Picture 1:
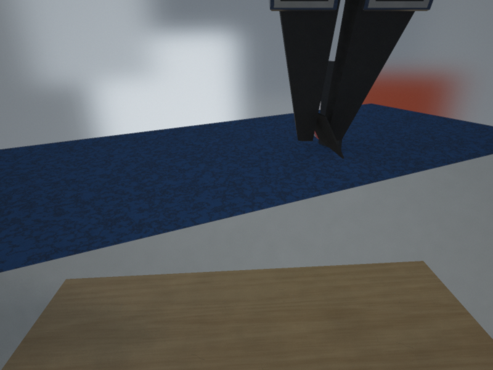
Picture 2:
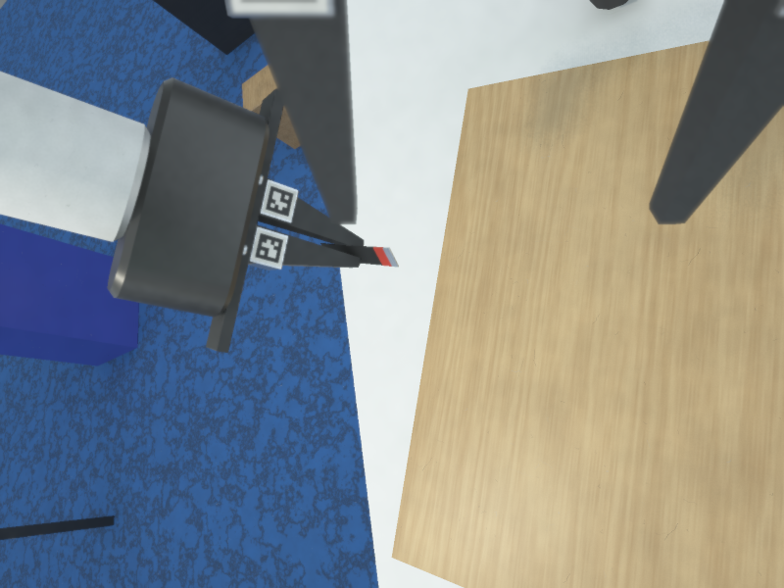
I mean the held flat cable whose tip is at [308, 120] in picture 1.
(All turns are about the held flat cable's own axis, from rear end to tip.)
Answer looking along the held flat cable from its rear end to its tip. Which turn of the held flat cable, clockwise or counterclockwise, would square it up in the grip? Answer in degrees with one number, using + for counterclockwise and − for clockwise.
-27
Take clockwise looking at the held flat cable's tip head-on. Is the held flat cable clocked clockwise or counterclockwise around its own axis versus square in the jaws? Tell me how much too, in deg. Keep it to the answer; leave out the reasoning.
clockwise, 27°
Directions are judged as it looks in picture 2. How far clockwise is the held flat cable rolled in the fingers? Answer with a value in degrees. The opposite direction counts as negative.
+27
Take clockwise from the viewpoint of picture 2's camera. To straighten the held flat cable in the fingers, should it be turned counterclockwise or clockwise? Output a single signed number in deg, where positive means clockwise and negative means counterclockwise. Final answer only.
-27
